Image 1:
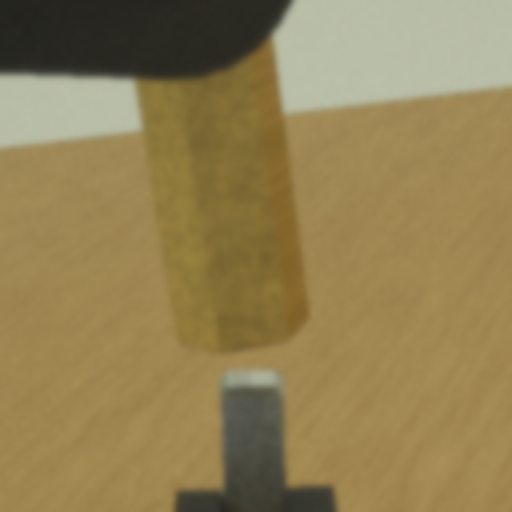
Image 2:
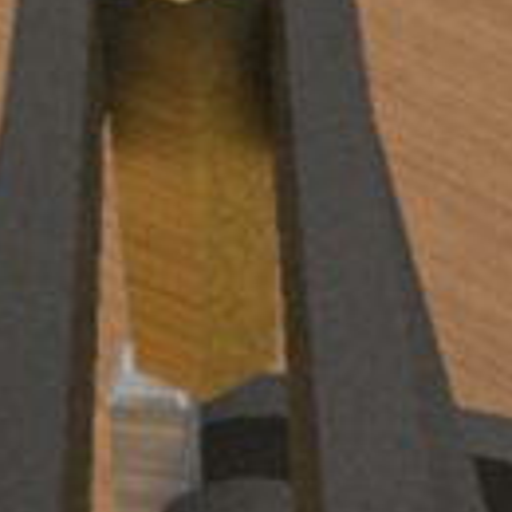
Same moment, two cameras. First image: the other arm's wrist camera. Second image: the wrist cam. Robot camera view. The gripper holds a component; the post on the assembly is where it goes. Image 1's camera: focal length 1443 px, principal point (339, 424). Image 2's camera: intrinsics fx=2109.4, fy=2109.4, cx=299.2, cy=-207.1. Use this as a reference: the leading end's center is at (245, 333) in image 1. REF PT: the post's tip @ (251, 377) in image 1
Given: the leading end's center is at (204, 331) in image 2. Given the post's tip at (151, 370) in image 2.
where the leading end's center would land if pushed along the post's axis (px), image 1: (246, 392)

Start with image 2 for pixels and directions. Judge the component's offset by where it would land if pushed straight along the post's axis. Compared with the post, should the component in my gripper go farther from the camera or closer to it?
It should go farther from the camera.
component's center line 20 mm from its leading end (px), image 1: (213, 119)
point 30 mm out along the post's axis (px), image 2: (137, 101)

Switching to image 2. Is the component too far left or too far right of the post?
right

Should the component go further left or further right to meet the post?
left
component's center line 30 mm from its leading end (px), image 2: (190, 85)

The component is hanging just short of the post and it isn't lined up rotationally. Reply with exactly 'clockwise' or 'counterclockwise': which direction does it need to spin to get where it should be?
counterclockwise
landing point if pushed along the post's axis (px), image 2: (206, 380)
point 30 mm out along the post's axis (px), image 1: (241, 65)

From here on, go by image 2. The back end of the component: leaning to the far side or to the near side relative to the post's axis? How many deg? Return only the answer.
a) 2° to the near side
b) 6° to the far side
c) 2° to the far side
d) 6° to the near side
d

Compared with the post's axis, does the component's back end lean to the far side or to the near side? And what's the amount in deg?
near side, 6°
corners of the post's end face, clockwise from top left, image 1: (224, 370), (277, 369), (279, 385), (224, 387)
